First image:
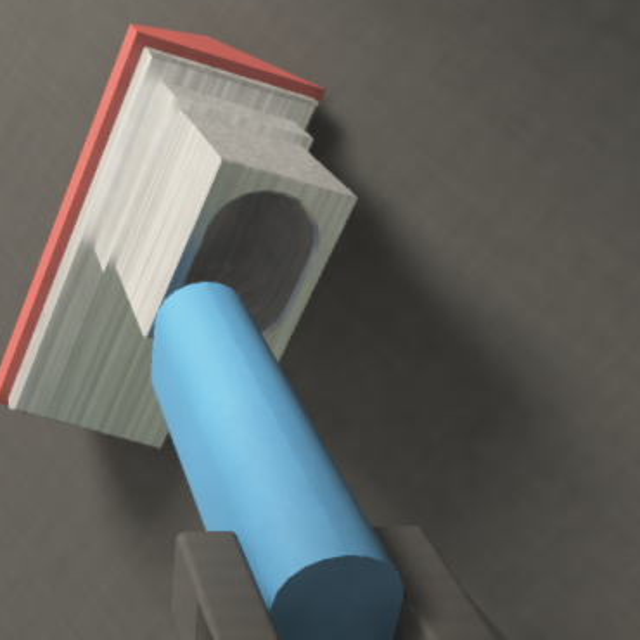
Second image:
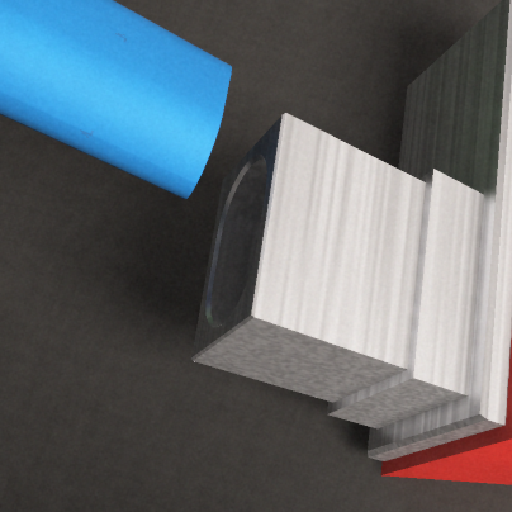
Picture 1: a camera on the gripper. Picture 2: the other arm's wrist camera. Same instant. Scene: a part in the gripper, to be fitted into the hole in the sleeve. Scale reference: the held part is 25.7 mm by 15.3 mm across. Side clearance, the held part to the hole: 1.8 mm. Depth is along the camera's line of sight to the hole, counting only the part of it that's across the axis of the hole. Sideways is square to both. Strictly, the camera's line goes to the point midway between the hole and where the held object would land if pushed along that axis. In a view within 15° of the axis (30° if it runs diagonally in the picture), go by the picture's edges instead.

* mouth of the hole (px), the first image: x=248, y=269
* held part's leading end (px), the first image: x=198, y=346
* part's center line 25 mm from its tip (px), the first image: x=247, y=452
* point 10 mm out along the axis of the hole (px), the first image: x=267, y=297
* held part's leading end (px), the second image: x=208, y=131
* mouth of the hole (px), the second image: x=235, y=240
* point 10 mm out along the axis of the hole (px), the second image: x=176, y=217
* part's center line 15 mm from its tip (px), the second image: x=110, y=82
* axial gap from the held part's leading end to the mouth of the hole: 9.5 mm
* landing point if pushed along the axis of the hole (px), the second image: x=264, y=157
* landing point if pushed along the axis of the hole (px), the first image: x=184, y=318
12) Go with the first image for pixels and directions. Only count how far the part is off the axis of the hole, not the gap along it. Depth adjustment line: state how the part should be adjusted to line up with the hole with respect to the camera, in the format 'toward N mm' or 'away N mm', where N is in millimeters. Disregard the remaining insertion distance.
toward 2.6 mm
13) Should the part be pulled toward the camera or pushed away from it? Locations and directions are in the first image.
pulled
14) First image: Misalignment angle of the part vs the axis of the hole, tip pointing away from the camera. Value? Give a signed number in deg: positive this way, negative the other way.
-6.5
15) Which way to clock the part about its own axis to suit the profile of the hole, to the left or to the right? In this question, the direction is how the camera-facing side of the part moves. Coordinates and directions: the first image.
right
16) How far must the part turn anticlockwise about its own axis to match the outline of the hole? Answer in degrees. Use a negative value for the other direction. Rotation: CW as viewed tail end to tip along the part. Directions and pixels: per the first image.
-19.2
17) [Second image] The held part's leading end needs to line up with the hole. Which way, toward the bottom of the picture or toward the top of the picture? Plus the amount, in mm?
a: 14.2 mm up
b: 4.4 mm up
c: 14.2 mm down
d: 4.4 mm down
c
